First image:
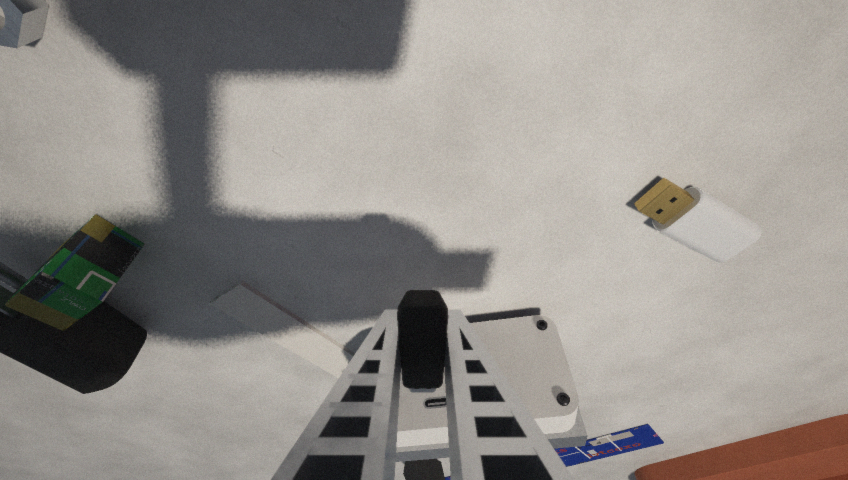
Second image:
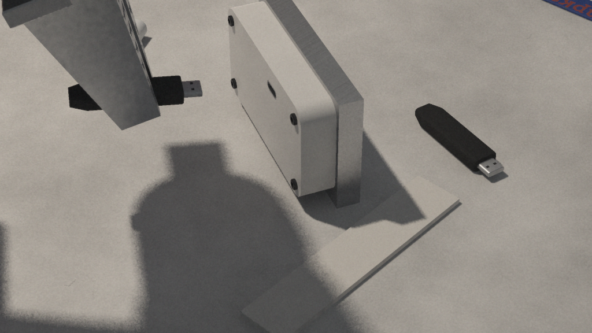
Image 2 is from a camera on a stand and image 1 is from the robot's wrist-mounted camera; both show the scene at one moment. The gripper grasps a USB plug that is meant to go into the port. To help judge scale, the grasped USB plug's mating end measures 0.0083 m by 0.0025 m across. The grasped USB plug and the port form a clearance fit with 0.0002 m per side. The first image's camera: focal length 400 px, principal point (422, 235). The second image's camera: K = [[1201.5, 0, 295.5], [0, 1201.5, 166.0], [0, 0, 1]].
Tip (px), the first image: (422, 388)
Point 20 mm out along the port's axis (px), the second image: (221, 101)
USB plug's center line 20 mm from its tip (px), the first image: (422, 357)
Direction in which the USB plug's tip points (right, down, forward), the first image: [0.00, 0.70, 0.72]
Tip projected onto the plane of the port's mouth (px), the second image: (271, 71)
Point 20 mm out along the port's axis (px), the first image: (427, 375)
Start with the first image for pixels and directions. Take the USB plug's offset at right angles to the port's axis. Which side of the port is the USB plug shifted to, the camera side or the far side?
The camera side, 8.0 mm.
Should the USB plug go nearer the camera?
No
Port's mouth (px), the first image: (436, 402)
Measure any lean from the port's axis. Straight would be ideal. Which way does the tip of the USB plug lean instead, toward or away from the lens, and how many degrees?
Away from the lens, 6.5°
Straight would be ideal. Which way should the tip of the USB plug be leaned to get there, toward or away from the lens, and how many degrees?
Toward the lens, 6.5°
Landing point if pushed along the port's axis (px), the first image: (436, 426)
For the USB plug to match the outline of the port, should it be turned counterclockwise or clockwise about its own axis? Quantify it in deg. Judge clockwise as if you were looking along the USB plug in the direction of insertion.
1.3 degrees counterclockwise
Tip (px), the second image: (201, 88)
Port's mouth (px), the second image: (271, 89)
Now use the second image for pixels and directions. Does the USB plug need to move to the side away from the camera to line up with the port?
Yes
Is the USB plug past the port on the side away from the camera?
No
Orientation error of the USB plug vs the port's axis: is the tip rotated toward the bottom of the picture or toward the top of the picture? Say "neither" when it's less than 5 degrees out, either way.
Down
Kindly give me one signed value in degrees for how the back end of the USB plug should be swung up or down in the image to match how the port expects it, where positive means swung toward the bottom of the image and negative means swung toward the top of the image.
+9.1°
